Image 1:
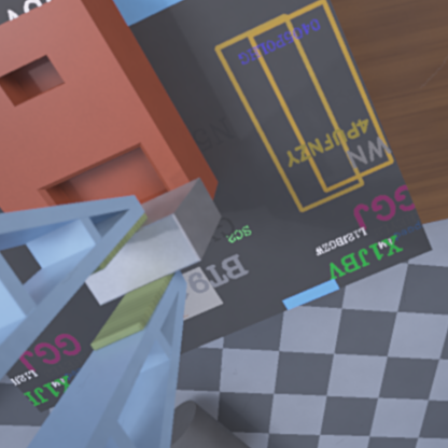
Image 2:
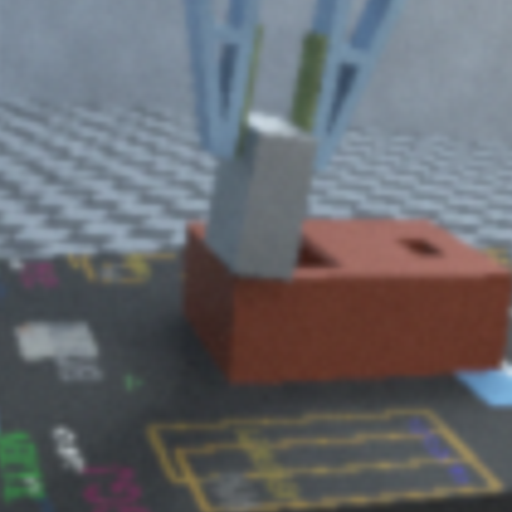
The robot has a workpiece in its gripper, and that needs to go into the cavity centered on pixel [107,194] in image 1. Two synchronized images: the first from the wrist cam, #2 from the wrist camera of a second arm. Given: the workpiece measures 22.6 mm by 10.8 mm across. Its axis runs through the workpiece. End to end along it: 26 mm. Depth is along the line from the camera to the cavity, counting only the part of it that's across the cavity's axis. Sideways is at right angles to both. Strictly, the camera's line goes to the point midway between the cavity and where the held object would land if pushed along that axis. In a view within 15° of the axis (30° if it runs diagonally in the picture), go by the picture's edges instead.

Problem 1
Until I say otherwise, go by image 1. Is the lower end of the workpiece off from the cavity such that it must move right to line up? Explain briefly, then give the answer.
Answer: Leading end at [169, 215], cavity at [107, 194]
Gap along the axis ≈ 0.8 mm
Pushed straight in, it lands at [169, 214]
Its miss has a component of 64.8 px right
Scale that way ≈ 4.37 px/mm
Offset = 64.8 / 4.37 = 14.8 mm
So: no

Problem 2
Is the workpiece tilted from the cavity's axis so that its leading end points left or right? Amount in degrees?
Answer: right, 6°

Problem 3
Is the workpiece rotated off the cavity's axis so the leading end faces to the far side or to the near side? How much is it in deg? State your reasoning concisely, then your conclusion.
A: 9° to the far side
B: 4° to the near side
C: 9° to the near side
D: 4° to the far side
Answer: Leading end at [169, 215]
20 mm back along its center line: [144, 249]
If it were straight, that would be at [150, 259]
The difference has a component of 6.1 px to the near side
At about 4.24 px/mm, that's 6.1 / 4.24 = 1.4 mm
Its rear end leans asin(1.4 / 20) = 4° that way, so its leading end points to the far side
So: D

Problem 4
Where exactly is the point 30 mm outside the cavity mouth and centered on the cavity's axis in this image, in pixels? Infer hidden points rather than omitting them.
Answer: [59, 260]

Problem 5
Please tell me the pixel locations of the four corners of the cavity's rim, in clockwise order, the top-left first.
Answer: [43, 191], [139, 148], [169, 196], [76, 237]

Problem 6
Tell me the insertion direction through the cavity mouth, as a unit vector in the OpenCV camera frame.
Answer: [-0.09, -0.39, 0.92]

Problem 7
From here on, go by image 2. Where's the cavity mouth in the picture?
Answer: [285, 249]

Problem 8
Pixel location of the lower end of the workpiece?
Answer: [245, 260]

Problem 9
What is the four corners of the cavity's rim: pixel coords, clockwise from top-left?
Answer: [235, 233], [298, 232], [339, 266], [270, 268]

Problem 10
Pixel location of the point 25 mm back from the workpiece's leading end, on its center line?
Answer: [269, 128]

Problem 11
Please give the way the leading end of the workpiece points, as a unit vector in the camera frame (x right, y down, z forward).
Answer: [-0.14, 0.92, 0.36]

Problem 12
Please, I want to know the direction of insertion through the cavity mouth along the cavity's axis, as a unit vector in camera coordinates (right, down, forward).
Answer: [-0.02, 0.92, 0.38]

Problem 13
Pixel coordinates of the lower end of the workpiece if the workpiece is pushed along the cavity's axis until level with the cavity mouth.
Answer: [245, 265]
